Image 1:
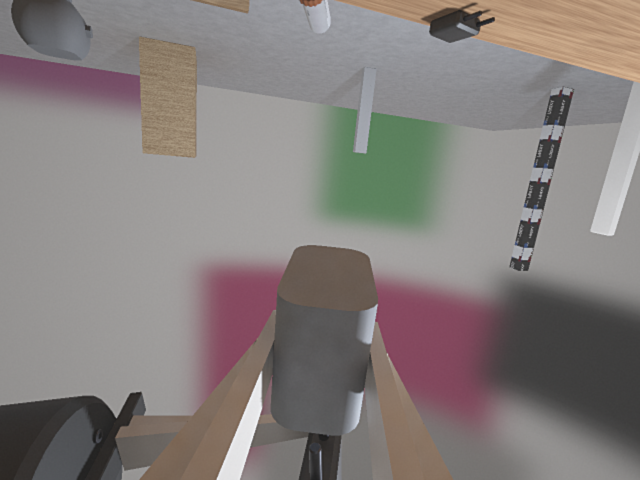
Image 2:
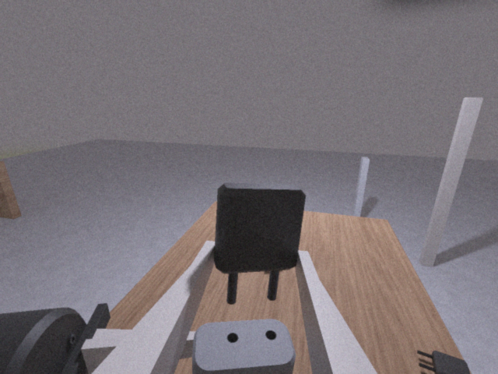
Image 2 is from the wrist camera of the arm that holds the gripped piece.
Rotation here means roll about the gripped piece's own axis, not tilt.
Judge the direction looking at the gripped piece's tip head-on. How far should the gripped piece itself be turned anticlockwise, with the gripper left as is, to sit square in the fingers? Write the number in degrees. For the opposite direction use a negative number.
+17.7
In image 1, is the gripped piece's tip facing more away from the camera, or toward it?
toward
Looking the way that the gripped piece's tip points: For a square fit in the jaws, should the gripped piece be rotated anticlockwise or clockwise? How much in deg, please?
clockwise, 17.7°
